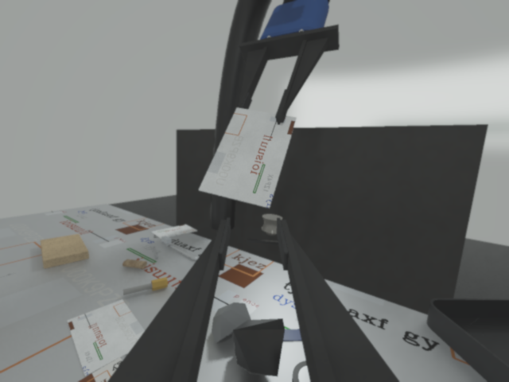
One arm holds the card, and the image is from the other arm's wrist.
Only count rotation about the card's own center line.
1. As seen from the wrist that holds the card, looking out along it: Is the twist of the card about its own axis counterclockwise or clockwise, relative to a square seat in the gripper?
counterclockwise
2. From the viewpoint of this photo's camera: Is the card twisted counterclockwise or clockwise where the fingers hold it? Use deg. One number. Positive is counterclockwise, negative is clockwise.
-15
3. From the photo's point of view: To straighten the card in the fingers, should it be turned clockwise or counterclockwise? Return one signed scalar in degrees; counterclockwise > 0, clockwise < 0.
15
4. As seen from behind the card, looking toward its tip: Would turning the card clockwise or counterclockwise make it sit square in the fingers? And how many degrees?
clockwise, 15 degrees
